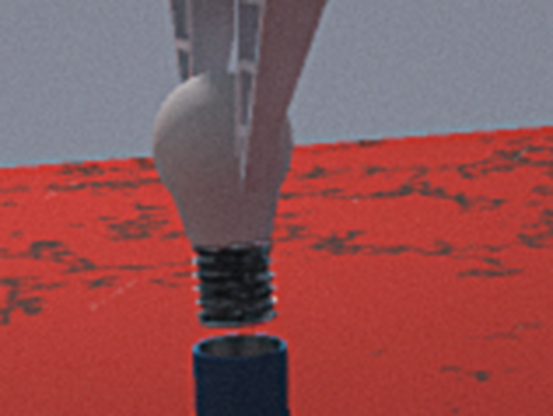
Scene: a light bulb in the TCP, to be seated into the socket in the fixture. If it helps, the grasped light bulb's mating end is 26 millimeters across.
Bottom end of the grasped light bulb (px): x=237, y=321
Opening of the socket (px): x=239, y=345
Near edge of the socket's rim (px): x=240, y=356
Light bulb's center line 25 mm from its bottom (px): x=230, y=240
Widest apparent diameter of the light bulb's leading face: 74 px
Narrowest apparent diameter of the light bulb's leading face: 14 px
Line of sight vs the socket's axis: 75°
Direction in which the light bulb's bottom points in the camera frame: [0.09, 0.93, 0.36]
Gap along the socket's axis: 8.3 mm
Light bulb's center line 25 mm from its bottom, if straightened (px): x=234, y=241
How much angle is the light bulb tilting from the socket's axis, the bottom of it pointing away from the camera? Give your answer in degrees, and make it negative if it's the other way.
-3
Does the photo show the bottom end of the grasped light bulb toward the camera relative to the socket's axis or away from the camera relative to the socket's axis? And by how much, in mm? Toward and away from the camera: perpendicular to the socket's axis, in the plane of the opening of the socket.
Unclear from this view: probably between 13.0 mm toward and 5.0 mm away. I'd look again from closer, or from another side.
